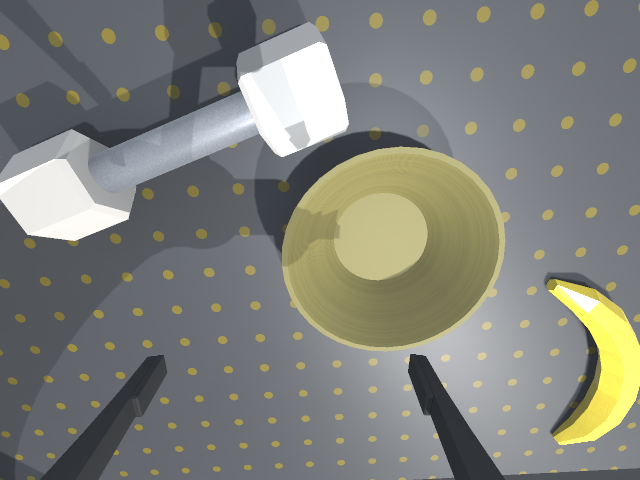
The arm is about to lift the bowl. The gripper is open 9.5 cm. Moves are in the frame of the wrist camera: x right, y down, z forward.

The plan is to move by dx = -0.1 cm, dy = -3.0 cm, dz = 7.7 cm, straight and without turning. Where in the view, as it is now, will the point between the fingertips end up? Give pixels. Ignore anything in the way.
(298, 269)

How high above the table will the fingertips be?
3.9 cm

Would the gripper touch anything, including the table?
No

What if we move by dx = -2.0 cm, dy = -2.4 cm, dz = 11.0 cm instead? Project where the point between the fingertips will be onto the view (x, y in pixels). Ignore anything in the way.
(276, 273)

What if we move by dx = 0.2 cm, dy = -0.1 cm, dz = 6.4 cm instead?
(301, 320)

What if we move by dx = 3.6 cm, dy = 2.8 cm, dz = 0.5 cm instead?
(378, 427)

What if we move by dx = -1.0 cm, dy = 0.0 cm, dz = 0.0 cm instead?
(261, 362)

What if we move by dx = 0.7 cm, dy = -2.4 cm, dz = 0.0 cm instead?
(306, 302)

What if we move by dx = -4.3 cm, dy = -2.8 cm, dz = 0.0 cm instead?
(179, 290)

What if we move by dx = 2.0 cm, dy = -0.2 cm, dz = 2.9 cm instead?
(334, 335)

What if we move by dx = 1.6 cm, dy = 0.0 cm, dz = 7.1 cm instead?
(325, 318)
